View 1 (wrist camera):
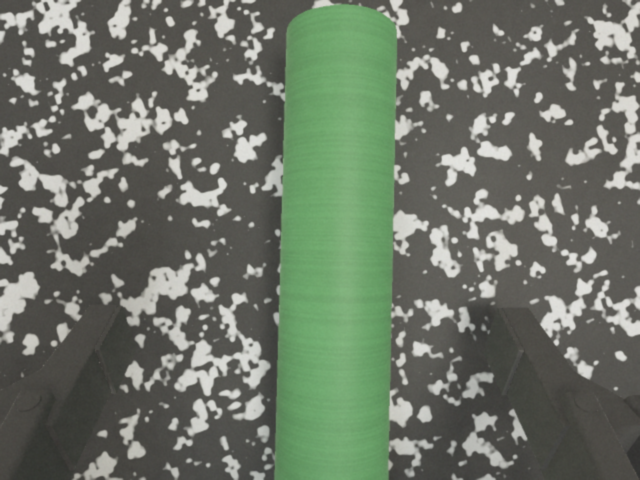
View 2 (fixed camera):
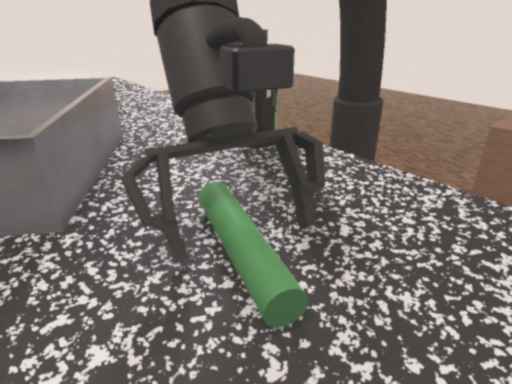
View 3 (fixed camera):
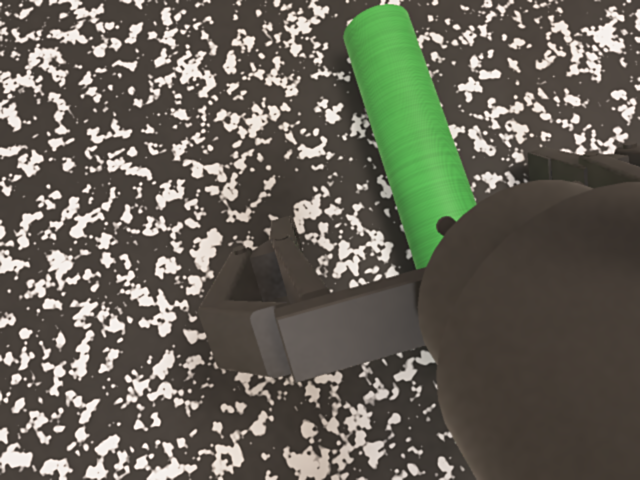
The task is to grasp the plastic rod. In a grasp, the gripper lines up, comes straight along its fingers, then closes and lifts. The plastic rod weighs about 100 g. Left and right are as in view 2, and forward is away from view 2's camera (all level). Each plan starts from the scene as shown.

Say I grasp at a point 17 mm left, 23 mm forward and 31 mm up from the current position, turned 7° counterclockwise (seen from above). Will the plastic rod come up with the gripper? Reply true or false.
false

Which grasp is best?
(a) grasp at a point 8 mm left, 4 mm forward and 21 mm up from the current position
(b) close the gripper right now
(b)

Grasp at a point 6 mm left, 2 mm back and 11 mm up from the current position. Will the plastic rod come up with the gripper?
Yes

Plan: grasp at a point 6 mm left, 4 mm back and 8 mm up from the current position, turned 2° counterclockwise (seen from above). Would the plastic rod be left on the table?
No.

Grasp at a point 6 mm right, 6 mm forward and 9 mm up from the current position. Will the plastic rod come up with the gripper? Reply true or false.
true

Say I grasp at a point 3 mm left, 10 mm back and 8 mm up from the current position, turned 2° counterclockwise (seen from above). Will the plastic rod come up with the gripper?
Yes
